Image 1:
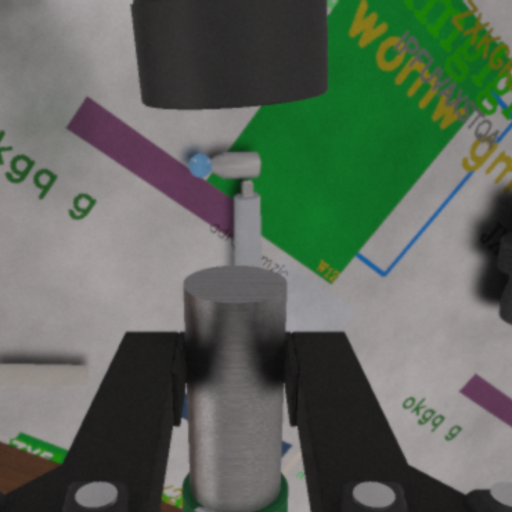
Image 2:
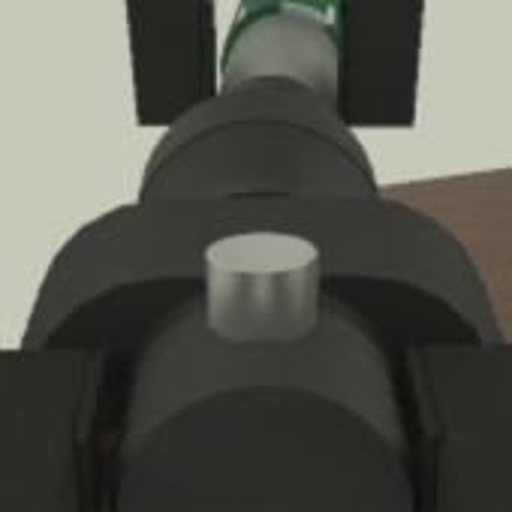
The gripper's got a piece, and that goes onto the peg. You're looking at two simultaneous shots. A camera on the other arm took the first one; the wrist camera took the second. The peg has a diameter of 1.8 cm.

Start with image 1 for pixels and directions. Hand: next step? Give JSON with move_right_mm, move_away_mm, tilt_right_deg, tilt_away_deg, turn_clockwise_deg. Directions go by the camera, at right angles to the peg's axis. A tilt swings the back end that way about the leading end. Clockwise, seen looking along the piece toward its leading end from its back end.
{"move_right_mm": 0.1, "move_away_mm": 0.5, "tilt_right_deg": 4, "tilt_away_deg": 0, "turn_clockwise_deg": 0}

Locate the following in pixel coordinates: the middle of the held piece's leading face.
(234, 96)

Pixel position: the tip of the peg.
(235, 283)

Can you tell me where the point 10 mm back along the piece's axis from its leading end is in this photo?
(230, 25)

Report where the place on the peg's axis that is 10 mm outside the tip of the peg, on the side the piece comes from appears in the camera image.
(235, 226)

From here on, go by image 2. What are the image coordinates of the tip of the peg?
(271, 139)

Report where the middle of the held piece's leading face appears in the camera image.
(258, 205)

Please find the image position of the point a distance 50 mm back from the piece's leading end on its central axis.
(262, 384)

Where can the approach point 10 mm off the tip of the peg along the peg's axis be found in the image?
(267, 160)

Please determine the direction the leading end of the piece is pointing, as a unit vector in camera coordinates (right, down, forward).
[0.00, -0.41, 0.91]

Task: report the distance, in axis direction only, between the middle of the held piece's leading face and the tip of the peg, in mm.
30.8 mm

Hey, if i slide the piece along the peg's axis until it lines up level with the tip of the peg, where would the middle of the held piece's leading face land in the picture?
(271, 136)

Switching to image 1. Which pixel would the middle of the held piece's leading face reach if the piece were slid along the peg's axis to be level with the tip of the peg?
(234, 284)
